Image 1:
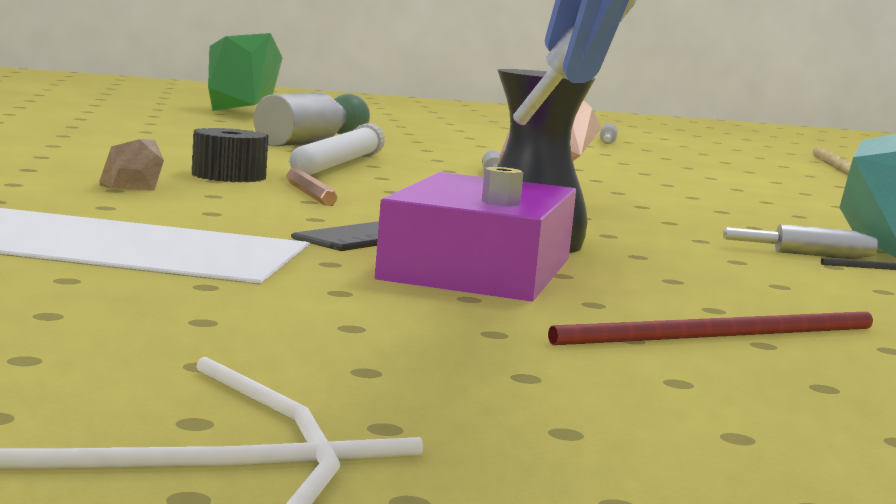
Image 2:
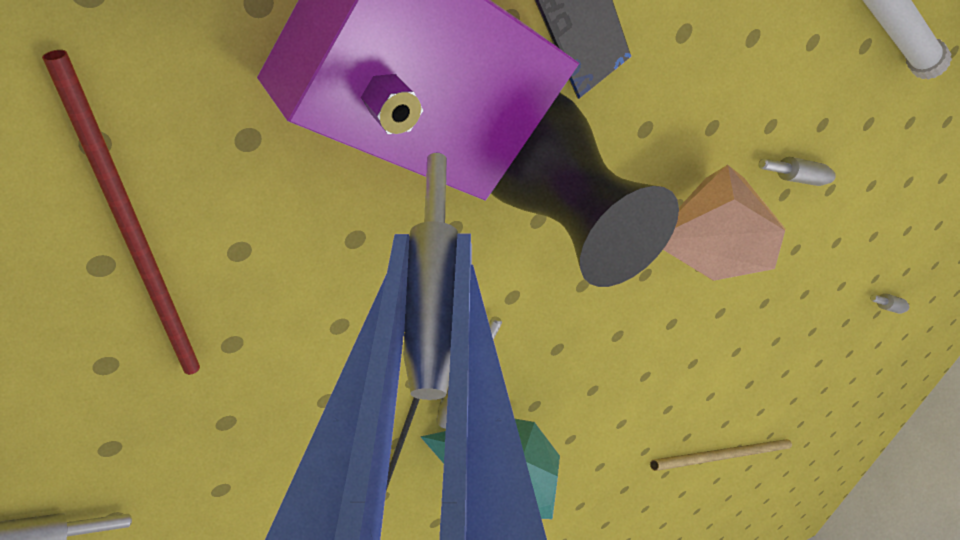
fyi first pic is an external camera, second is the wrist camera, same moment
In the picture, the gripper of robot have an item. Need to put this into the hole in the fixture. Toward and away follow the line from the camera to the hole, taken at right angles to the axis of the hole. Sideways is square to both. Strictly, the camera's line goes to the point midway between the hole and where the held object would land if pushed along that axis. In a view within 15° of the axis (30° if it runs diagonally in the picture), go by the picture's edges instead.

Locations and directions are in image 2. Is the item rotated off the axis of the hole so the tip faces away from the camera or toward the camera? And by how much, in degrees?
2° toward
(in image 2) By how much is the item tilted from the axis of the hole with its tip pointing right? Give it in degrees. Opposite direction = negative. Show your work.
Tip at (437, 156)
30 mm back along its center line: (432, 291)
If it were straight, that would be at (515, 241)
The difference has a component of 96.2 px left
At about 5.61 px/mm, that's 96.2 / 5.61 = 17.1 mm
Its back end leans asin(17.1 / 30) = 35° that way, so its tip points right
Answer: 35
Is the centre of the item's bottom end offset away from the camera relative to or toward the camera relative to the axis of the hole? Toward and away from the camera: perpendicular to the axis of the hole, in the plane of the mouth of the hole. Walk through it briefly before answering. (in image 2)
Image 2: tip at (437, 156), hole at (400, 113)
Image 1: tip at (518, 121), hole at (503, 170)
Let g be the gap along the axis, d the offset away from image 2's camera, and s the offset to the right in image 2
s ≈ -0.5 mm
In image 2 it looks 11.0 mm out along the axis: 0.61 g + 0.79 d = 11.0
In image 1 it looks 13.0 mm out along the axis: 0.99 g + 0.12 d + 0.06 s = 13.0
Solving: g = 12.7 mm, d = 4.1 mm
Answer: Away
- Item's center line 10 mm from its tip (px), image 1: (541, 92)
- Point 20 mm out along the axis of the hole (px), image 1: (511, 93)
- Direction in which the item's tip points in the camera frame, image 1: [-0.57, 0.70, 0.43]
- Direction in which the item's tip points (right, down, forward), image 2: [0.00, -0.88, 0.47]
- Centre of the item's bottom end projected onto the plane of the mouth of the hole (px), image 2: (409, 126)
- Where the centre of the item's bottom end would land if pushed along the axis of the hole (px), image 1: (513, 169)
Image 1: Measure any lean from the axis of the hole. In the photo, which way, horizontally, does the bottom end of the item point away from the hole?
Left
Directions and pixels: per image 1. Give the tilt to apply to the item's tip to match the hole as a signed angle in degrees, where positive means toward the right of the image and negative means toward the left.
+31°
